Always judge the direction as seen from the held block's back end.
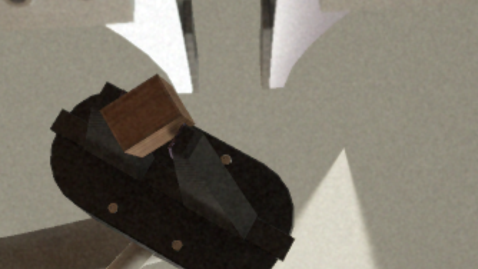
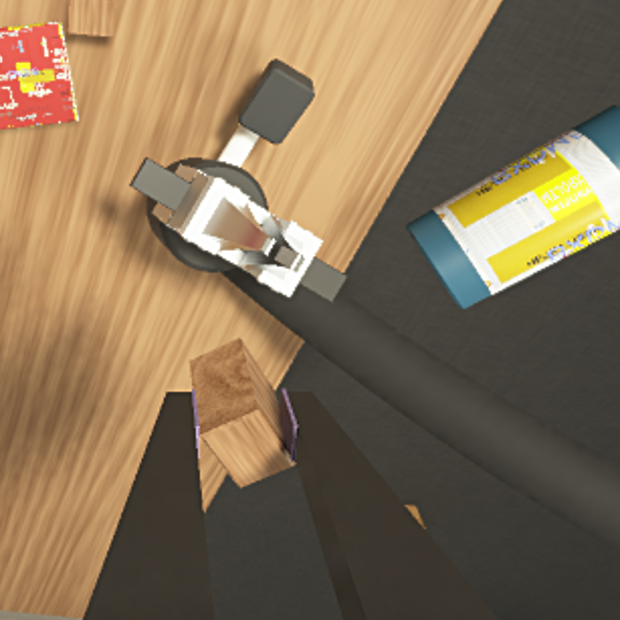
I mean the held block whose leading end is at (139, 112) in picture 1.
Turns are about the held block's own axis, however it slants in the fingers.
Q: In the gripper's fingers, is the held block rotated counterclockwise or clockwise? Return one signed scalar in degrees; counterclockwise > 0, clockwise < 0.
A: 30
